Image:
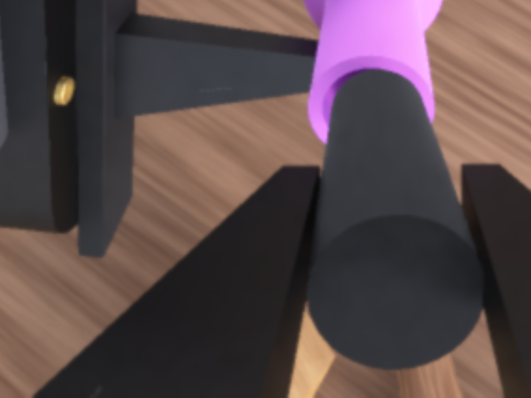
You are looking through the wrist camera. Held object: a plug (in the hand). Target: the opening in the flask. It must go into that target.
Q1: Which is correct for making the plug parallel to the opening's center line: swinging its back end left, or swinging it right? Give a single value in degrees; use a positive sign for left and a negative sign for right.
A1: 2
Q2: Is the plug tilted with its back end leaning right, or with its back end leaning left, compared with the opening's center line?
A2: right
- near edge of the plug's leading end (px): (377, 69)
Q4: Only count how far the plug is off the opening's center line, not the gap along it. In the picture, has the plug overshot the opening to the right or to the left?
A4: It has overshot to the right.
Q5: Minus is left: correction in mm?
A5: -1 mm
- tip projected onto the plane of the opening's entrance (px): (377, 93)
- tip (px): (377, 113)
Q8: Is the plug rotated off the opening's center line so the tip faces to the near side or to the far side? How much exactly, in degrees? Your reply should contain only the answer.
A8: 10° to the far side
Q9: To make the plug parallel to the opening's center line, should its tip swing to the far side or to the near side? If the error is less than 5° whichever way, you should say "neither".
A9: near side
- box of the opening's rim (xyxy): [322, 68, 419, 149]
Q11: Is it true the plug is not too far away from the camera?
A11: Yes
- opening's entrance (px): (371, 110)
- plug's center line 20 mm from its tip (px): (386, 194)
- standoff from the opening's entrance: 5 mm
